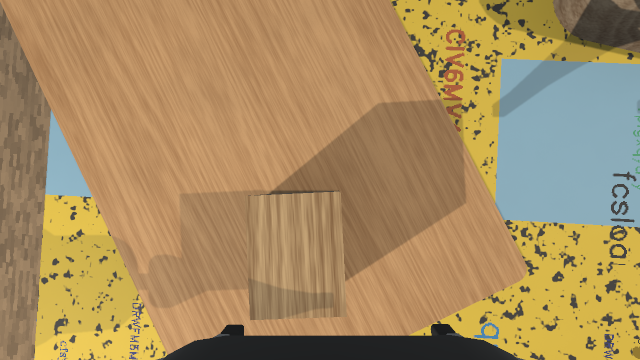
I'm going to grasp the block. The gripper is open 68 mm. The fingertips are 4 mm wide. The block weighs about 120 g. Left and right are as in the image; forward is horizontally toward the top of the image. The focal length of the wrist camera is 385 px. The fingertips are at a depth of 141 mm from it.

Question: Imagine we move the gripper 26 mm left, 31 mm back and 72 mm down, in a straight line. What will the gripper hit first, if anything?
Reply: Nothing
